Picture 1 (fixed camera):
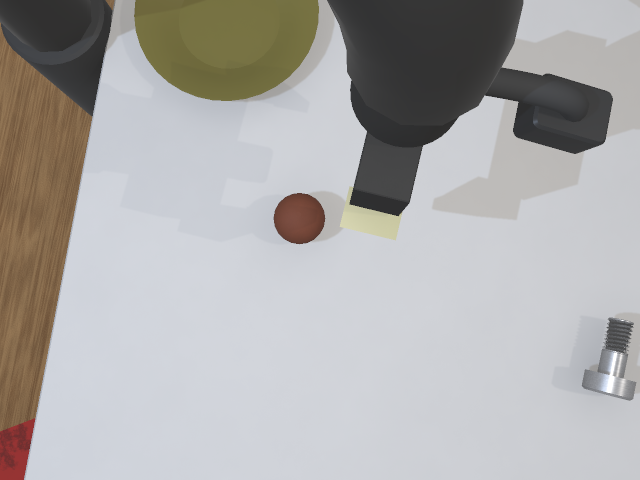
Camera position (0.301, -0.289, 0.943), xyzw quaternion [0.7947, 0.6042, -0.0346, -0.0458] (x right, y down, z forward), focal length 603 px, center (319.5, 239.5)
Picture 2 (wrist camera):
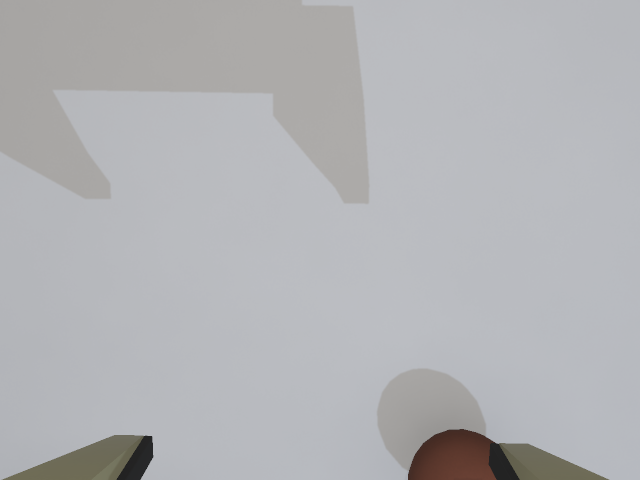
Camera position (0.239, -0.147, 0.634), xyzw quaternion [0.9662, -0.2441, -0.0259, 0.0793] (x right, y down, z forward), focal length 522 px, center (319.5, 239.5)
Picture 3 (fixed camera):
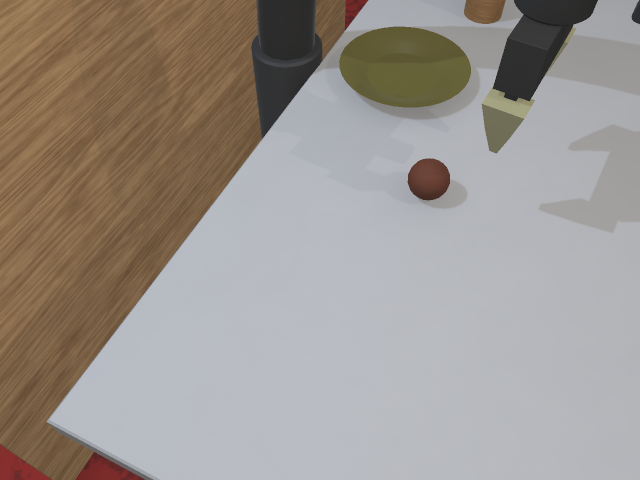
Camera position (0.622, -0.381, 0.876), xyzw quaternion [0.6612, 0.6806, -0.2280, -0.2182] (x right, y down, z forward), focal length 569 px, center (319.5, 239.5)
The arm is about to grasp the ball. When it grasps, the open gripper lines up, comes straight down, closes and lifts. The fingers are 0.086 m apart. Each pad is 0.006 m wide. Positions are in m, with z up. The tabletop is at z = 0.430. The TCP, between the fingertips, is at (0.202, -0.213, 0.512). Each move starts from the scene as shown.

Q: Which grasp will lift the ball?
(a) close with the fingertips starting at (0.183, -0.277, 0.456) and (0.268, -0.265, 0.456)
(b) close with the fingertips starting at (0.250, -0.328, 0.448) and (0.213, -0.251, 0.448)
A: (b)

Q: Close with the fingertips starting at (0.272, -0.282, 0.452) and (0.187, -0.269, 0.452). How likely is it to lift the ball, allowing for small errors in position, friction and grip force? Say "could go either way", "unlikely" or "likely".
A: could go either way

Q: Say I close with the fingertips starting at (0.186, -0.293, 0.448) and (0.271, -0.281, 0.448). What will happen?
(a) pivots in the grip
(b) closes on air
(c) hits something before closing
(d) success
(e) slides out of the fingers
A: d

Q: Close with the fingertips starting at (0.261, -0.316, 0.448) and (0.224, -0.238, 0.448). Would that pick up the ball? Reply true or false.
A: false

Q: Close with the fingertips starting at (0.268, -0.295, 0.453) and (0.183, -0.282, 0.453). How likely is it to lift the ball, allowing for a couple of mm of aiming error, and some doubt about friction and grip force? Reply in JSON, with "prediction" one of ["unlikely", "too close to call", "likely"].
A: {"prediction": "likely"}

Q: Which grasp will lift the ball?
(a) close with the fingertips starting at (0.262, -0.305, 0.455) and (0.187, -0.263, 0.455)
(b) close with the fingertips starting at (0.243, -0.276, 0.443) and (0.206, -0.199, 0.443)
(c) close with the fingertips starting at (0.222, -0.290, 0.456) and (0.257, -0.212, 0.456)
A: (a)

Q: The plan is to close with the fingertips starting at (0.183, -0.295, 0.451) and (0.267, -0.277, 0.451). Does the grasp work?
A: Yes.
